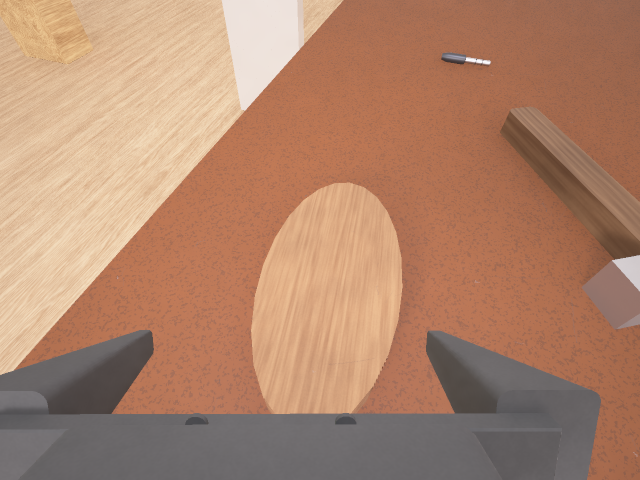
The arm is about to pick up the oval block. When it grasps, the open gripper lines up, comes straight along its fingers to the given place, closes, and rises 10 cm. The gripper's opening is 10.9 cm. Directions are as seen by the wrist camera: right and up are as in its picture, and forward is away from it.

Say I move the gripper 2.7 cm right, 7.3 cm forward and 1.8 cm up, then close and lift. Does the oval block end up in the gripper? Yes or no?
Yes

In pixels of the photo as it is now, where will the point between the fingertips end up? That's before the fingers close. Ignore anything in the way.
(345, 277)

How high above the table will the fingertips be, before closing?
1.9 cm
